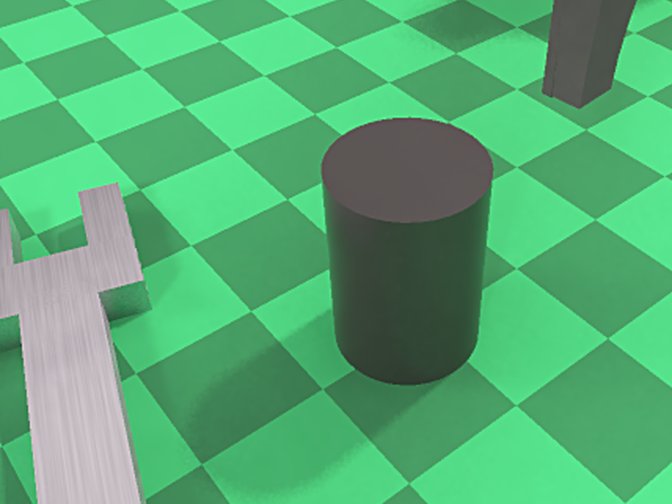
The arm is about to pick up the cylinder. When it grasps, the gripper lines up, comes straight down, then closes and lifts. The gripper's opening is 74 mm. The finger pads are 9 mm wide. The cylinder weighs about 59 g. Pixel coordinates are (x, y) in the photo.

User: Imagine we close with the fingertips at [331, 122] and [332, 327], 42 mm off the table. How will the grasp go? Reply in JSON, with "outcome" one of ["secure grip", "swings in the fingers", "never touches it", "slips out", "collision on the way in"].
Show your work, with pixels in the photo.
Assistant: Way in: clear.
The fingers overlap it by 13 mm from their tips.
They meet a corner or a slope.
That's too steep for friction to hold.
Answer: {"outcome": "slips out"}
